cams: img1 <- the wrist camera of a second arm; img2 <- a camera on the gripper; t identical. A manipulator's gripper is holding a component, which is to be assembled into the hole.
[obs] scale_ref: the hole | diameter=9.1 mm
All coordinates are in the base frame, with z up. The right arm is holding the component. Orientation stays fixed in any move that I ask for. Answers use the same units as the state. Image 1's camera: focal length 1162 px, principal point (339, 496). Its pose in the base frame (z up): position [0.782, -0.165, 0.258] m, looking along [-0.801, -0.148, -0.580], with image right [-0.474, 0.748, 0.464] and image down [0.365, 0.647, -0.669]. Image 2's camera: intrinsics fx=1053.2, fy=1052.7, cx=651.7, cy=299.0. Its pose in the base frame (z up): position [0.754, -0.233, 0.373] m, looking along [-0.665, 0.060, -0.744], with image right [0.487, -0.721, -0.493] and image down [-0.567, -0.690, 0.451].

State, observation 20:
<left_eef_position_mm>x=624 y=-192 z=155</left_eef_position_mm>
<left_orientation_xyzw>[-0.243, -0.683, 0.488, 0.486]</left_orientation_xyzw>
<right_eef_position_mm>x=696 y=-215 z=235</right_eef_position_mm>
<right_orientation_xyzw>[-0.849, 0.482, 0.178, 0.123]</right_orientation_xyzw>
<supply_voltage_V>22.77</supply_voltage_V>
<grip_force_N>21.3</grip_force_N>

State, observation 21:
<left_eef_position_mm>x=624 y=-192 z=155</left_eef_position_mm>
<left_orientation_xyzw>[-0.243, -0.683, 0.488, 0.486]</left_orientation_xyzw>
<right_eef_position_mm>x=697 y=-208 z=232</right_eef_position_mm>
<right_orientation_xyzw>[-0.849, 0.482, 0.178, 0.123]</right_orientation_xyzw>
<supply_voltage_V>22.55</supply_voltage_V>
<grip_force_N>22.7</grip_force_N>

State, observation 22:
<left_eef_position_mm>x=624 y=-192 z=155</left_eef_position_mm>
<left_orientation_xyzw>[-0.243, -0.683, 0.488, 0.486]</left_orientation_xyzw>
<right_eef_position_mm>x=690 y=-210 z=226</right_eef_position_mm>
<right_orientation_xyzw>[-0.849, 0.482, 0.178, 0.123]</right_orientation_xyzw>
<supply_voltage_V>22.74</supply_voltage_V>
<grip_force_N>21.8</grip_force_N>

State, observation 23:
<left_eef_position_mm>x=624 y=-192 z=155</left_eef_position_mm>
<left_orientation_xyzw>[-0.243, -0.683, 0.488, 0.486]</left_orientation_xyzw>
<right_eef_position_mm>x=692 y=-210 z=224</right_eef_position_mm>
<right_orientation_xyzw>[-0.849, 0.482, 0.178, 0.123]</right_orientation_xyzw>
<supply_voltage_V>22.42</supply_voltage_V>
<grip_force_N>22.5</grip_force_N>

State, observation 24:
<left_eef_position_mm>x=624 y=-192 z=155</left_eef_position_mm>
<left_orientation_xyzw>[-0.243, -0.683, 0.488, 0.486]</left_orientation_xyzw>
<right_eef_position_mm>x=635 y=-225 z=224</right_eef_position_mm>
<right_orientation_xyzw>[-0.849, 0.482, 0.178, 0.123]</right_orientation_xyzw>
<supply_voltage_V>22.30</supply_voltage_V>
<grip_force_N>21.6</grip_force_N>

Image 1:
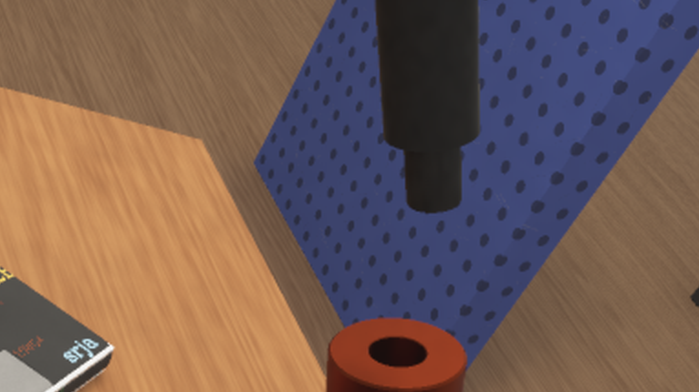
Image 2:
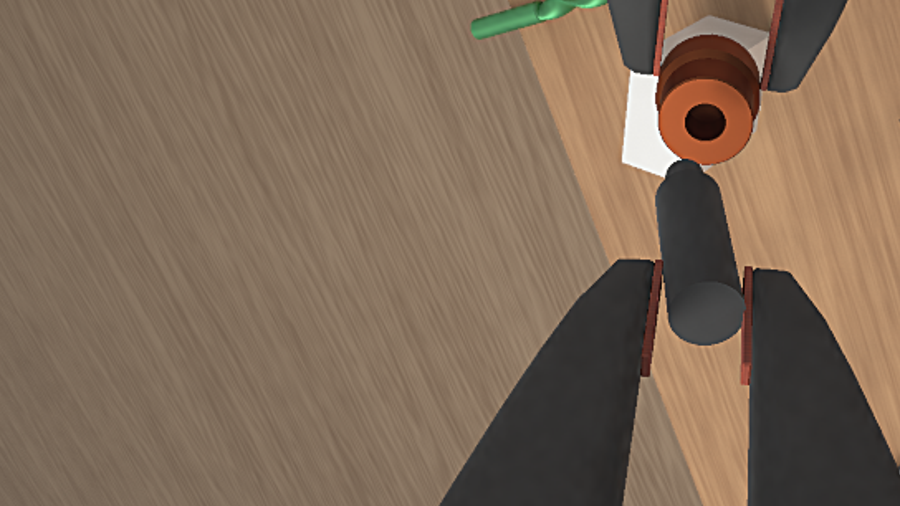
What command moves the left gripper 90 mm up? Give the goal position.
x=624 y=-192 z=245
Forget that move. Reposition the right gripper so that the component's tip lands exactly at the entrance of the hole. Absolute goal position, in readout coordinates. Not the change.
x=632 y=-218 z=200
